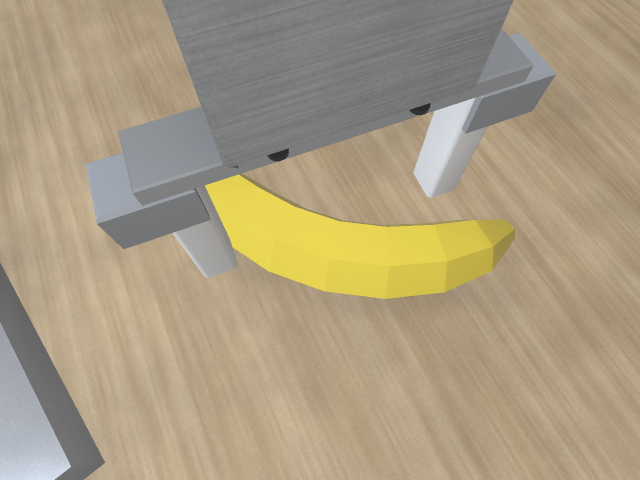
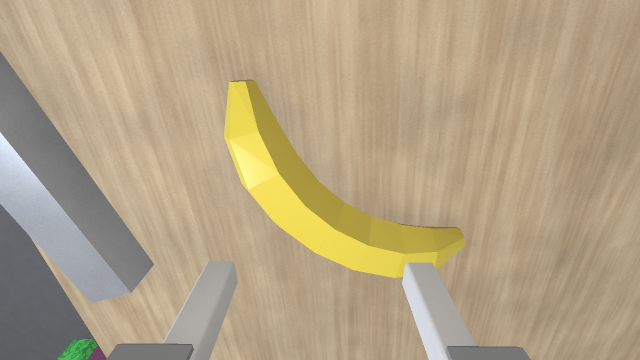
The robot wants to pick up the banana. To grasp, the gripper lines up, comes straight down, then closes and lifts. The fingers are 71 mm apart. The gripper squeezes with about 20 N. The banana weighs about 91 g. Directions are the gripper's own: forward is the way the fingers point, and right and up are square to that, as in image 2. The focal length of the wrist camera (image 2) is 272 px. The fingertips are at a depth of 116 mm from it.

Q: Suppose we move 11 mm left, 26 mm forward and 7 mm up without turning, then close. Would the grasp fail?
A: Yes.

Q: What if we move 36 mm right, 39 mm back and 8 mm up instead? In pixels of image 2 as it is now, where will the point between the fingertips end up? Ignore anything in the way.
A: [447, 354]

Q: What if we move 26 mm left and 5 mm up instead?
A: [257, 263]
